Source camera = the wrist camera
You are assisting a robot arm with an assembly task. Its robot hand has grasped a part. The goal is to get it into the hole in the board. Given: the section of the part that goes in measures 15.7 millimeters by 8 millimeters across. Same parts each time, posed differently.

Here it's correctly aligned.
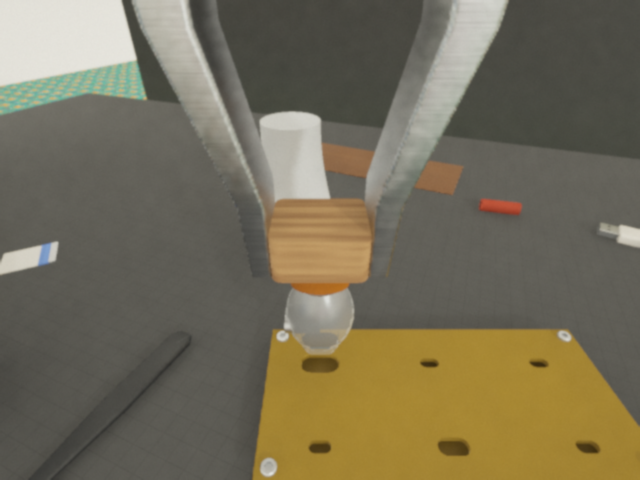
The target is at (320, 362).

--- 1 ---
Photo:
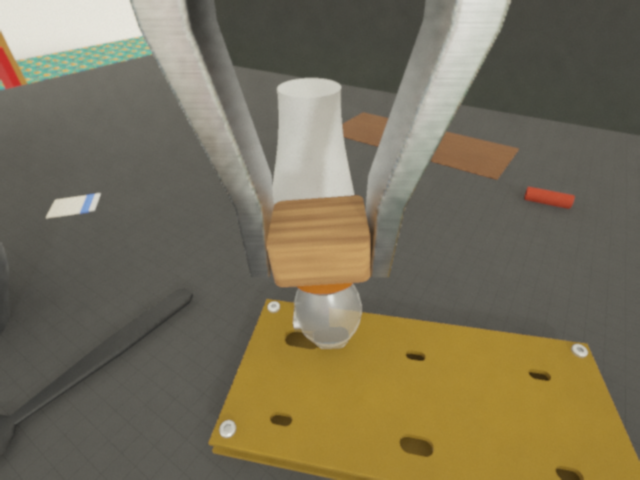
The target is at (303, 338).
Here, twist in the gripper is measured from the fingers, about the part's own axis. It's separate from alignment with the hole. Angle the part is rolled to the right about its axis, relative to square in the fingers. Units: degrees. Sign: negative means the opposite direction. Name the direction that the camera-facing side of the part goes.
0
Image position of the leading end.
(331, 342)
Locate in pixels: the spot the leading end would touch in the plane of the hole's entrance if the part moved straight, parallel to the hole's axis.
(331, 343)

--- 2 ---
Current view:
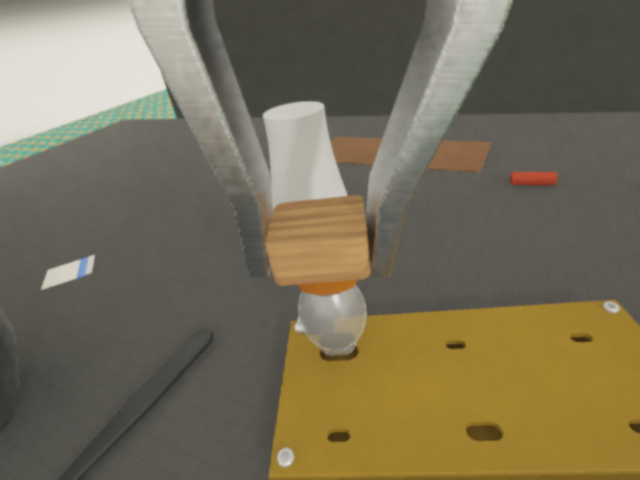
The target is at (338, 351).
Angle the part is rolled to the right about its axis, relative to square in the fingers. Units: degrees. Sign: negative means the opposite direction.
-3
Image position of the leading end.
(338, 348)
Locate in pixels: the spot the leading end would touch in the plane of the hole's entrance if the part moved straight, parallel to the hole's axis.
(338, 351)

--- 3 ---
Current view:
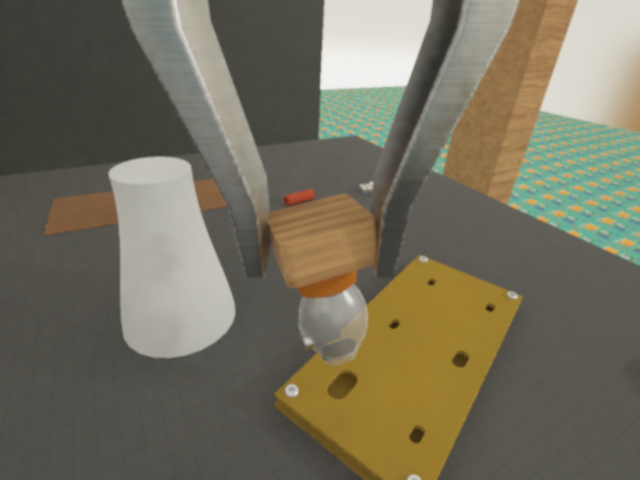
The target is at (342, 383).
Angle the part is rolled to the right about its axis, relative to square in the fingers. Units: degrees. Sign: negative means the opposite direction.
18
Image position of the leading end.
(340, 358)
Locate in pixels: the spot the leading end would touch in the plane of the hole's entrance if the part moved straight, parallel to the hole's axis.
(337, 386)

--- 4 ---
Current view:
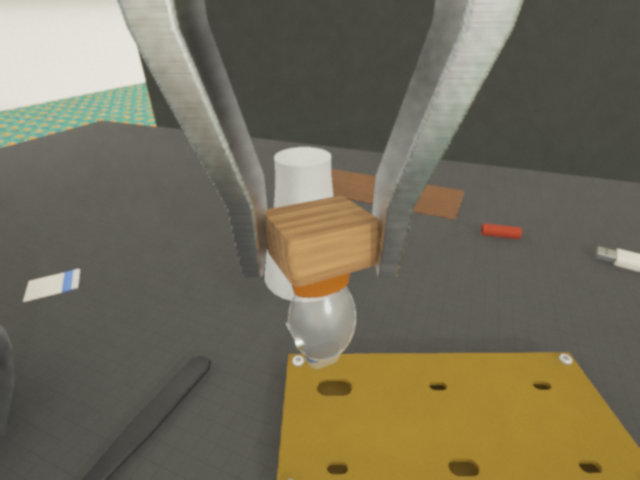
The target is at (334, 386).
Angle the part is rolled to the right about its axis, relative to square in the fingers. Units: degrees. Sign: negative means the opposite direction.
25
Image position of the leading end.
(323, 360)
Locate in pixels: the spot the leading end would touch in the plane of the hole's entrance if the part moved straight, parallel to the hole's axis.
(323, 400)

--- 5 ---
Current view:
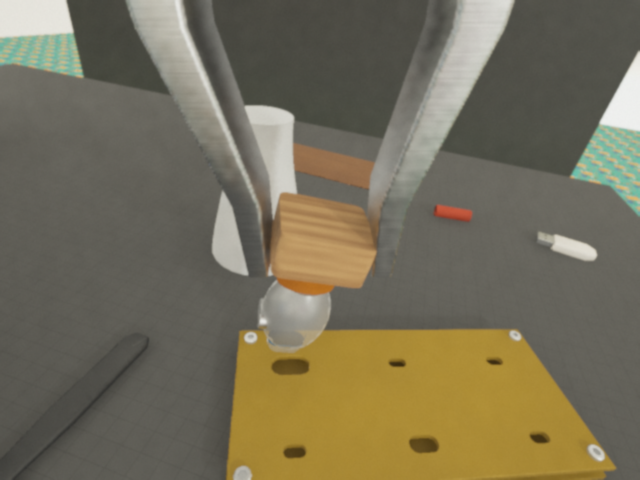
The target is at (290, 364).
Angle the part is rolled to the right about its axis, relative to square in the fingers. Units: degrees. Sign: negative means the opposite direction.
7
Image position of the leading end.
(283, 346)
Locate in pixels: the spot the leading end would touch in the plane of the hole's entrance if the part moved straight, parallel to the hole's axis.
(282, 359)

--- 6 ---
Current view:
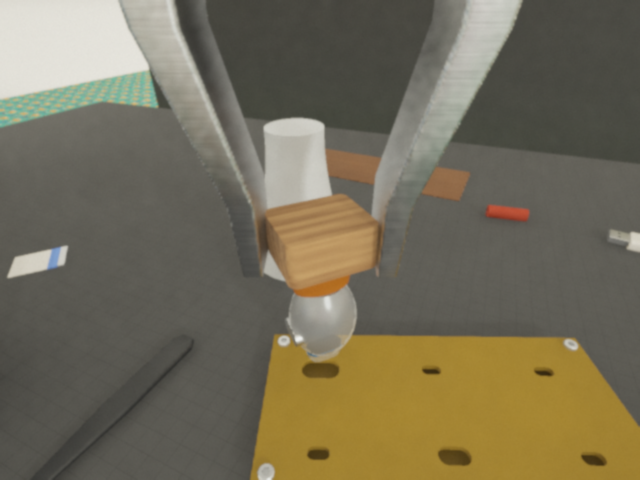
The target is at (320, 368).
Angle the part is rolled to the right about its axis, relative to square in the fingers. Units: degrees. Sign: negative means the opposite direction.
23
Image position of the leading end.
(324, 353)
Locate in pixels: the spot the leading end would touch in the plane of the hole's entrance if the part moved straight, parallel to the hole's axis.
(324, 370)
